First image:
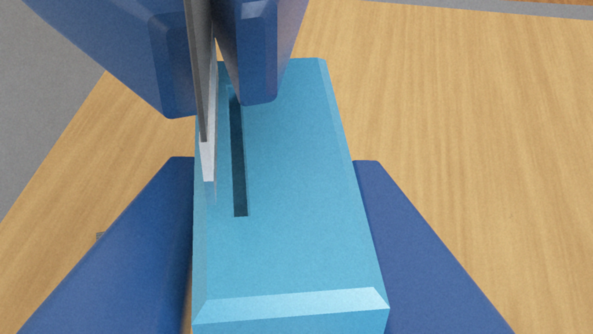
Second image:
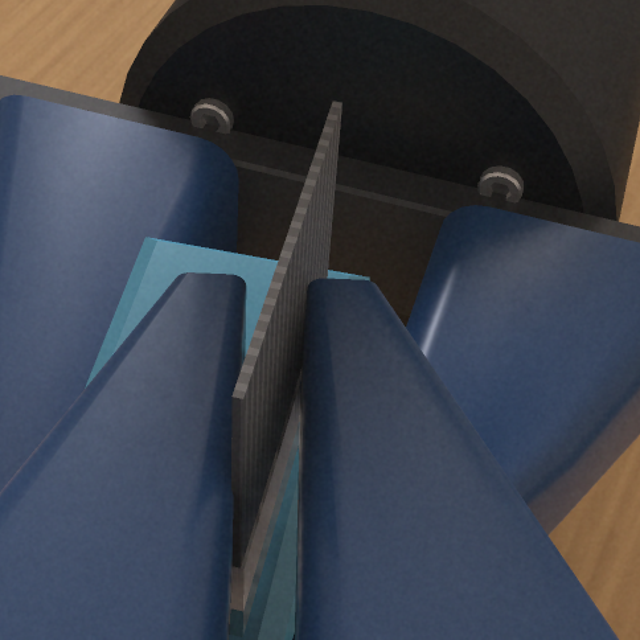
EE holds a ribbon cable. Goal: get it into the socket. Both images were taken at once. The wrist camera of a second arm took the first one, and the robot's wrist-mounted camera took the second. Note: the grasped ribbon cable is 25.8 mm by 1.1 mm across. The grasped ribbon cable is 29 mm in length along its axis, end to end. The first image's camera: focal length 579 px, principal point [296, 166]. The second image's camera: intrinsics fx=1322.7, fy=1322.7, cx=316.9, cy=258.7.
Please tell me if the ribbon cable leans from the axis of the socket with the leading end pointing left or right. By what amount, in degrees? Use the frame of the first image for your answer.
0°
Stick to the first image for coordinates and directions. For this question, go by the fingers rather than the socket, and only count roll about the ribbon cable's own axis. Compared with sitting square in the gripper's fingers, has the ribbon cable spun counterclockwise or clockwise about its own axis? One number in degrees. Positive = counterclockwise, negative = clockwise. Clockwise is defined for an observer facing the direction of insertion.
-12
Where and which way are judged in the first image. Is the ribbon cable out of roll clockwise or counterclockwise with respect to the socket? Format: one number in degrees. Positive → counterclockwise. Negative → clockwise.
-2
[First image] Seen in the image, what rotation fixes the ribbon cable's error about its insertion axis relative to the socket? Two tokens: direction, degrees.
anticlockwise 2
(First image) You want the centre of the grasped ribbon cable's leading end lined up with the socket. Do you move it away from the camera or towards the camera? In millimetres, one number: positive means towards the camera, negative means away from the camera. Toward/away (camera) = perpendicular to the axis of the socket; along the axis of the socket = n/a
0
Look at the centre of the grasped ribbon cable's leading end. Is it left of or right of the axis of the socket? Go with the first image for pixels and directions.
Left
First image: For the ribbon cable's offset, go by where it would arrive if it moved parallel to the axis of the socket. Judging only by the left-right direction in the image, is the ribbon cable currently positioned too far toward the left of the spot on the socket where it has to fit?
Yes
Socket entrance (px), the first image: [236, 142]
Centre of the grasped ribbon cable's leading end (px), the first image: [213, 133]
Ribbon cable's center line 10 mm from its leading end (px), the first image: [207, 72]
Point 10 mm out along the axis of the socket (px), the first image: [233, 83]
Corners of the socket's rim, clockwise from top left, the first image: [227, 85], [239, 85], [248, 214], [233, 215]
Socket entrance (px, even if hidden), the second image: [240, 494]
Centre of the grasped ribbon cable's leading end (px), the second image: [279, 486]
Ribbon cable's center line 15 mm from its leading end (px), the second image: [285, 371]
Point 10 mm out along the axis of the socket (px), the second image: [240, 421]
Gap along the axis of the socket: 2 mm
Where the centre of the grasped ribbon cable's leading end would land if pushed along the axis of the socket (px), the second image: [278, 500]
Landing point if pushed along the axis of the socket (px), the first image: [214, 144]
